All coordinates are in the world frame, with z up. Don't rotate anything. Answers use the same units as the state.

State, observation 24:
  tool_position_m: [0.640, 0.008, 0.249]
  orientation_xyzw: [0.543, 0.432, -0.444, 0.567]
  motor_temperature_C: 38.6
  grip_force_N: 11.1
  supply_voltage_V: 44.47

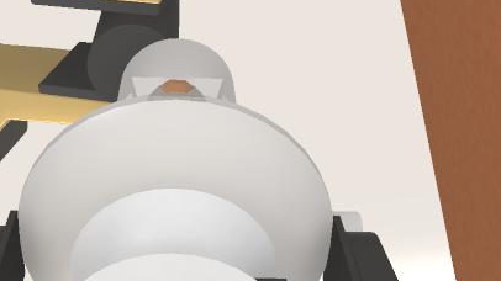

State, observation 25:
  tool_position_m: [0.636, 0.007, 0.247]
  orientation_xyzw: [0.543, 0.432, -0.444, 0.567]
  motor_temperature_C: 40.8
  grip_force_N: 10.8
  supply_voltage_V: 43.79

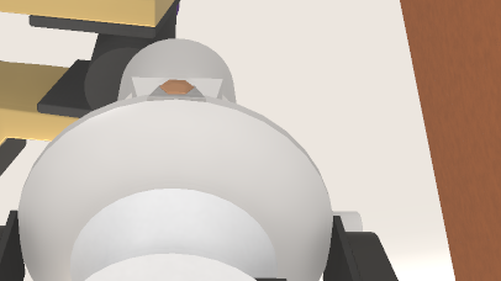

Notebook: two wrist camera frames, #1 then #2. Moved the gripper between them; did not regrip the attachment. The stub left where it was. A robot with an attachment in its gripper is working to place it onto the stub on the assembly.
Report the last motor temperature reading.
40.8 C
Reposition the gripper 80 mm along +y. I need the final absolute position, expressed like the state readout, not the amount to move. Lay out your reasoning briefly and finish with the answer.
Now at [0.636, 0.007, 0.247]
Move by [0.000, 0.080, 0.000]
x: 0.636 + 0.000 = 0.636
y: 0.007 + 0.080 = 0.087
z: 0.247 + 0.000 = 0.247
So: [0.636, 0.087, 0.247]
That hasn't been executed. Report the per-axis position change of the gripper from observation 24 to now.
[-0.004, -0.001, -0.002]
